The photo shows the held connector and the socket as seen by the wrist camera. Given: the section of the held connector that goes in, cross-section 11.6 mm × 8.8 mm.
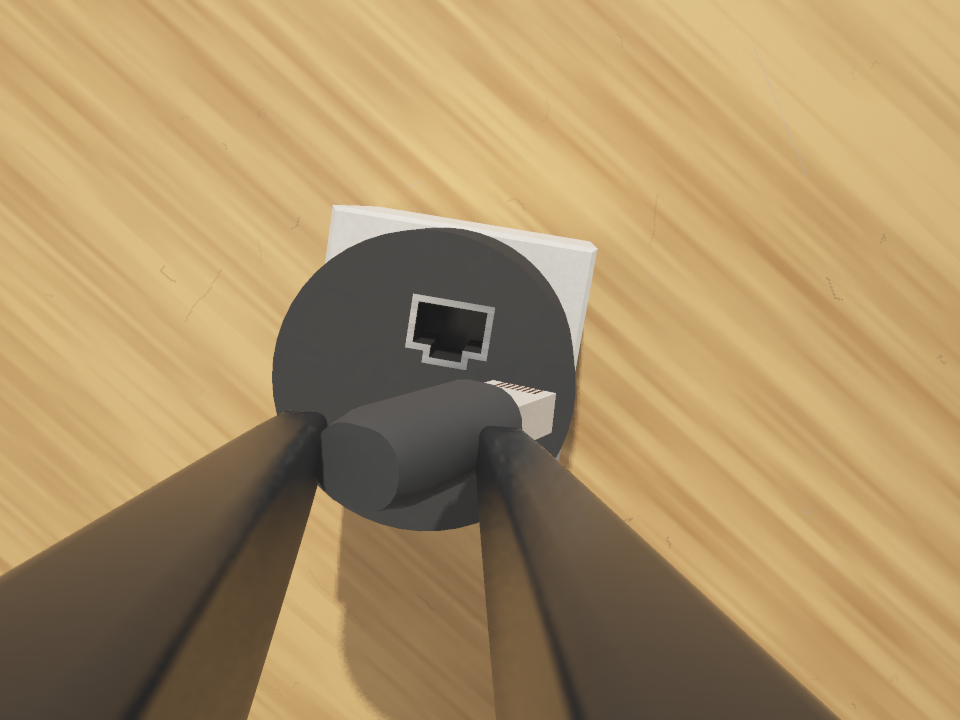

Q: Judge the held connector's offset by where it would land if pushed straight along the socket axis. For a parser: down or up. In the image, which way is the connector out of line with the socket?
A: down
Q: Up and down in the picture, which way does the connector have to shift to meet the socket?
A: Up
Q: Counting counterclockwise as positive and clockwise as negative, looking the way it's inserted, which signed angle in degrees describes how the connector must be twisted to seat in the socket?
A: -3°
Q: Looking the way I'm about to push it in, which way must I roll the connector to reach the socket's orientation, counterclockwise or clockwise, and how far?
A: Clockwise, 3°.
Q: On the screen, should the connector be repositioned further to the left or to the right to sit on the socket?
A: It should be repositioned further to the left.
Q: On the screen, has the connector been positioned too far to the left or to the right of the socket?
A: It has been positioned too far to the right.
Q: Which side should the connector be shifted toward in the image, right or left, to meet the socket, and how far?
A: Left, 13 mm
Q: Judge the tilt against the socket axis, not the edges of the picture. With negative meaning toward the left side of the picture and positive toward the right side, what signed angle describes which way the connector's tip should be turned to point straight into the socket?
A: -24°
